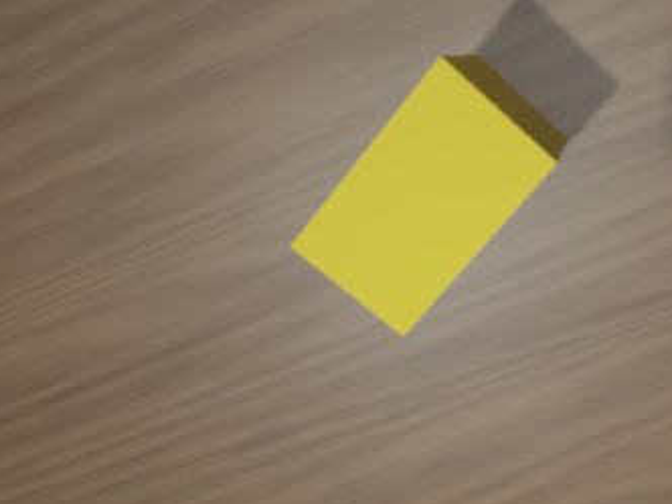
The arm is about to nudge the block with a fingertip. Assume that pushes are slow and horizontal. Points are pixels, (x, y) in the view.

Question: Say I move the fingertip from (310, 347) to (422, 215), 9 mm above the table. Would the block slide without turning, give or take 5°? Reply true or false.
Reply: true
